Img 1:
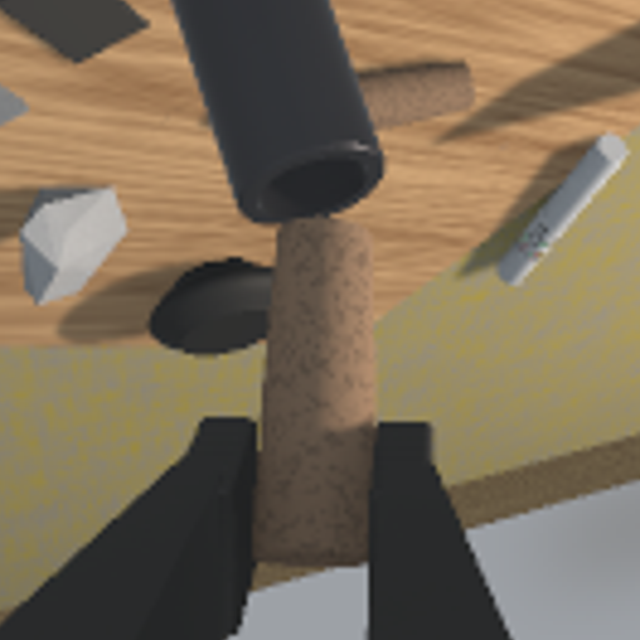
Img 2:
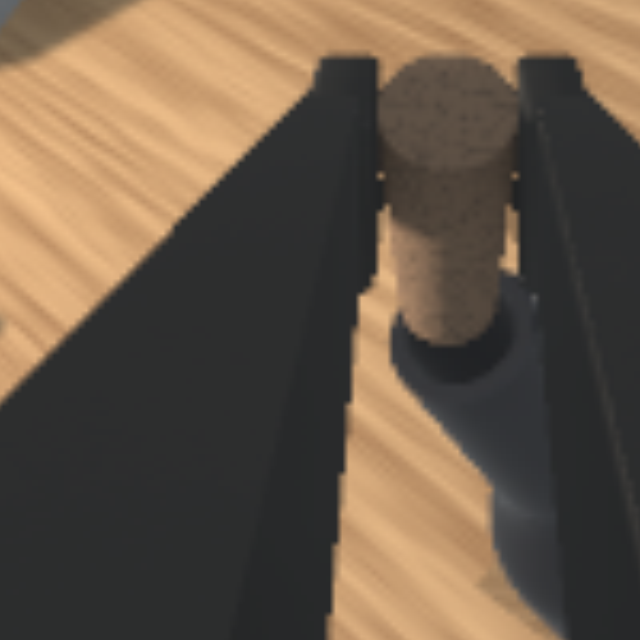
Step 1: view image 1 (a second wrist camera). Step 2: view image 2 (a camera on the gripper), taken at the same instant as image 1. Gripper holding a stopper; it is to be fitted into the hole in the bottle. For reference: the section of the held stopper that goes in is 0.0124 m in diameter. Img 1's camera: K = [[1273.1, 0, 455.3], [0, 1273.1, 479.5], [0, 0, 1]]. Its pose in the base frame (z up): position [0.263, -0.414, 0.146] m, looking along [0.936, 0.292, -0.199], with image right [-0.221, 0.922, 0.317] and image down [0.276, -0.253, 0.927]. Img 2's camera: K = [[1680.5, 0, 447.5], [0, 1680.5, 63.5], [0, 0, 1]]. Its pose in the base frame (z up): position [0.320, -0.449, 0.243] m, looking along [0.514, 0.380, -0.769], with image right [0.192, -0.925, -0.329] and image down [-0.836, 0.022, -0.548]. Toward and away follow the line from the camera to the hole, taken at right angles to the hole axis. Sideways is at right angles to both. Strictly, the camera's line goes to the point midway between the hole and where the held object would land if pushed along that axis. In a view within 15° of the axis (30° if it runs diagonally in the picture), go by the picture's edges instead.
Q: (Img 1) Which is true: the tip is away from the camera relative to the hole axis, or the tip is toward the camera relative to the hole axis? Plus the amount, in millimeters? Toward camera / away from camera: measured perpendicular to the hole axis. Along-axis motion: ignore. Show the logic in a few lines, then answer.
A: Img 1: tip at (324, 236), hole at (313, 189)
Img 2: tip at (447, 301), hole at (460, 330)
Let g be the gap along the axis, d the offset away from img 1's camera, and s the offset to the right in img 1
s ≈ -0.4 mm
In img 1 it looks 5.3 mm out along the axis: 0.9 g + 0.43 d = 5.3
In img 2 it looks 0.8 mm across the axis (right is positive): 0.49 d - 0.87 s = 0.8
Solving: g = 5.4 mm, d = 0.9 mm
Answer: 0.9 mm away
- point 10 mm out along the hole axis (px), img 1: (339, 268)
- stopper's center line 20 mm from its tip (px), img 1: (318, 407)
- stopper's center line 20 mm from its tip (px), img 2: (447, 206)
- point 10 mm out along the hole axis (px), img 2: (430, 290)
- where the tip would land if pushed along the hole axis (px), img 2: (463, 322)
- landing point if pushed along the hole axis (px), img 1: (310, 193)
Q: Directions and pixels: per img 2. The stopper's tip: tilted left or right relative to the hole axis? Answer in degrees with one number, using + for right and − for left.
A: -17
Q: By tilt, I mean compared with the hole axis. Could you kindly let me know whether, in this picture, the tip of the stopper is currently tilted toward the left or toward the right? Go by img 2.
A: The tip is tilted toward the left.
